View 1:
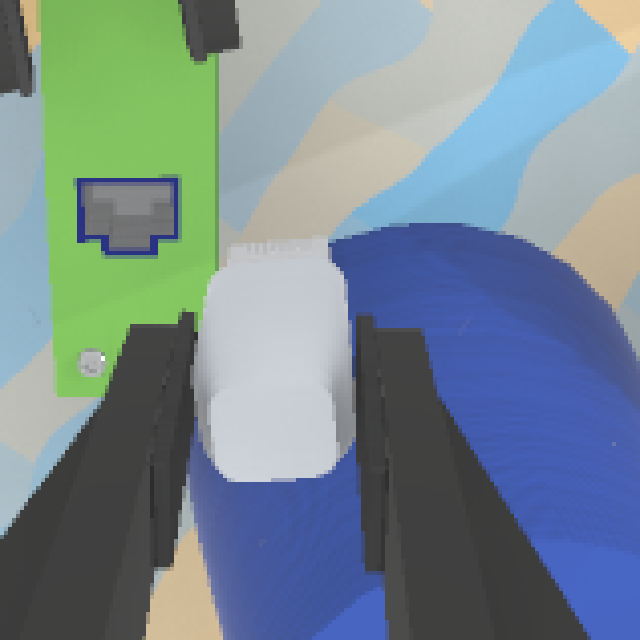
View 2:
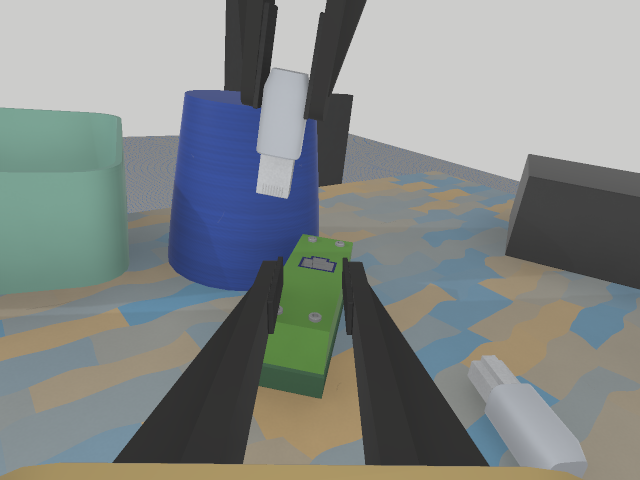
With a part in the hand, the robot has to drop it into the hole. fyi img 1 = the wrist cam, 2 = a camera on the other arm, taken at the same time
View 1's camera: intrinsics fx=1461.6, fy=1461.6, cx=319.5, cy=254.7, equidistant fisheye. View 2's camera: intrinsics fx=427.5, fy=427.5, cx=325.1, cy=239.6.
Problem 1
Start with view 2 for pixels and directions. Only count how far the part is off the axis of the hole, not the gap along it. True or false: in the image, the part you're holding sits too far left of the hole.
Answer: True

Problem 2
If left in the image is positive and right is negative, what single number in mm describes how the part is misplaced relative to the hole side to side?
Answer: +19.4 mm

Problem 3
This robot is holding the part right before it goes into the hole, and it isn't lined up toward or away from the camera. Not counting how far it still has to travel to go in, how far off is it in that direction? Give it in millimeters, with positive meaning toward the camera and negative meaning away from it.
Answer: -2.0 mm

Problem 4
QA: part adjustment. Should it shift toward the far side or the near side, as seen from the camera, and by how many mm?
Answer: Near side, 2.0 mm

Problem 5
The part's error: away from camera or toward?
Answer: Away from the camera.

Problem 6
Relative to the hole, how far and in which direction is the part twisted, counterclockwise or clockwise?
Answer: It's twisted 6° counterclockwise.

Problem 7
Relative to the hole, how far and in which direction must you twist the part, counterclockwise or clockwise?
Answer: Twist it 6° clockwise.

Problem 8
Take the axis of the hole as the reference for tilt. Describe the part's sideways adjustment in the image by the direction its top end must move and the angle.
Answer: Left, 4°
